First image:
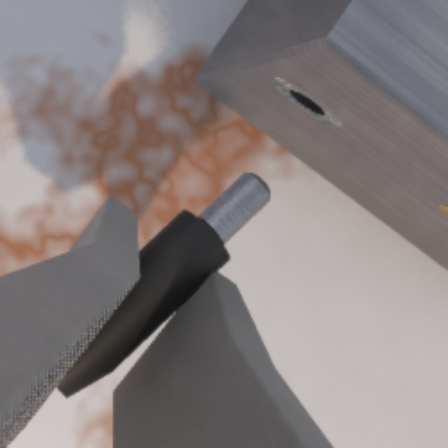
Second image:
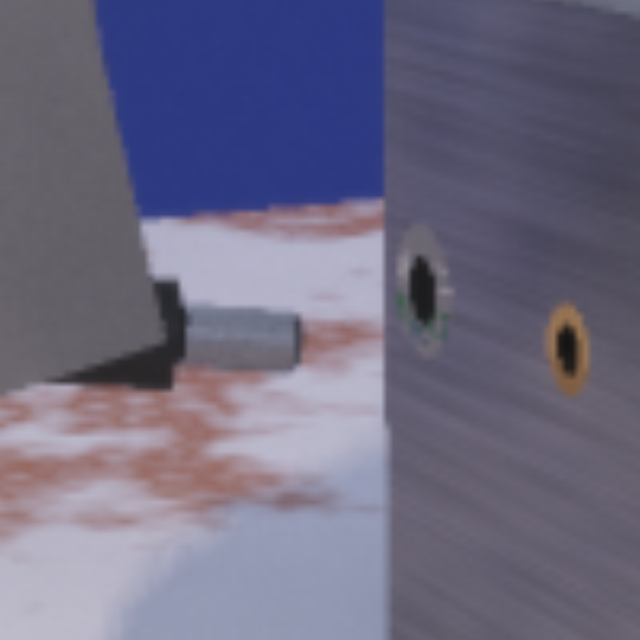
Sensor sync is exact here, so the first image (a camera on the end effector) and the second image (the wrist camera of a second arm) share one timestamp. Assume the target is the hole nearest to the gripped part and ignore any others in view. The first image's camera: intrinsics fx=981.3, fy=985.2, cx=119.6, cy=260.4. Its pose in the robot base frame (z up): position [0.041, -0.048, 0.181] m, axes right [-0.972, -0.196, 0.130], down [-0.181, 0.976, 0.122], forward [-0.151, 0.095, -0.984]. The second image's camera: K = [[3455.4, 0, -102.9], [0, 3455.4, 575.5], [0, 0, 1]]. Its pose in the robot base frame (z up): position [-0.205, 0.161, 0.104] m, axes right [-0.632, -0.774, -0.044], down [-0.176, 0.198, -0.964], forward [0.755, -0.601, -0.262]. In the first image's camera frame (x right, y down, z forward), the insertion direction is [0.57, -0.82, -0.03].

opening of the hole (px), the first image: [307, 102]
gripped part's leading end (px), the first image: [260, 183]
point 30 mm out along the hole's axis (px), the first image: [183, 279]
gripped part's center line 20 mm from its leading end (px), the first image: [160, 278]
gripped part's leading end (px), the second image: [299, 342]
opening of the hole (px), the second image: [423, 290]
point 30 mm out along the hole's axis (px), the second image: [98, 322]
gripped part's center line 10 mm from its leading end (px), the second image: [184, 335]
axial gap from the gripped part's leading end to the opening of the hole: 12.4 mm
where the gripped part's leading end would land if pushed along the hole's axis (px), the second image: [432, 329]
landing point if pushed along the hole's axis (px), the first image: [311, 111]
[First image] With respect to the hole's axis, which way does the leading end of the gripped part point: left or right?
right
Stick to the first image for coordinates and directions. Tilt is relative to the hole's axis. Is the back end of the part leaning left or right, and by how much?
Left, 11.2°
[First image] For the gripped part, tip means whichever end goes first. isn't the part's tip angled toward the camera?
no
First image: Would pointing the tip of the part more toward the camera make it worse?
No
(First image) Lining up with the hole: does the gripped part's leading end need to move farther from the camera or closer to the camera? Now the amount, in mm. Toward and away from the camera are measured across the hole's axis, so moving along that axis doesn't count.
3.5 mm closer
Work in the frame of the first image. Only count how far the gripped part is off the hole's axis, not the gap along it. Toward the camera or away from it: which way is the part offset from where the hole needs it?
Away
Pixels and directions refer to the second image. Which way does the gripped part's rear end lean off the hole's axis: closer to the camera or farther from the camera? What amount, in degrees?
11.7° farther
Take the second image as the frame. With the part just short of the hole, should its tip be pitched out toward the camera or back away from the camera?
Back away from the camera
